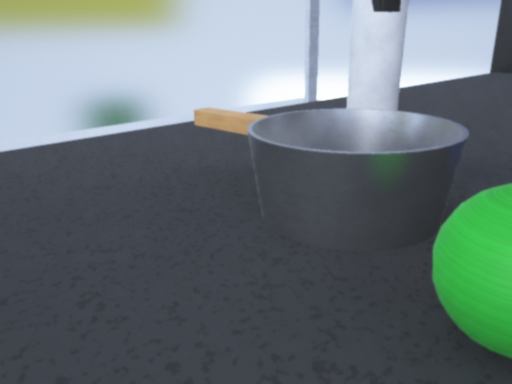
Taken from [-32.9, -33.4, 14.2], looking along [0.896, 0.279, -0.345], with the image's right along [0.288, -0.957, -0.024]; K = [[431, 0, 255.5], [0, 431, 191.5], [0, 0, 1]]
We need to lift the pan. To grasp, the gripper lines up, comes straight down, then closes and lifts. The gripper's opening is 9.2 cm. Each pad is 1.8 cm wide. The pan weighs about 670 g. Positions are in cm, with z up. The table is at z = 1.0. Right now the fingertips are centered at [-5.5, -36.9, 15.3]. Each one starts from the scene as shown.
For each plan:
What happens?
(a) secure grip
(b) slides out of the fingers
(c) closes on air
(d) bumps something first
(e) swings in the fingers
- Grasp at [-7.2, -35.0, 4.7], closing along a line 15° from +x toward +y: d
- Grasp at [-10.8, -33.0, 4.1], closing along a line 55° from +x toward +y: d
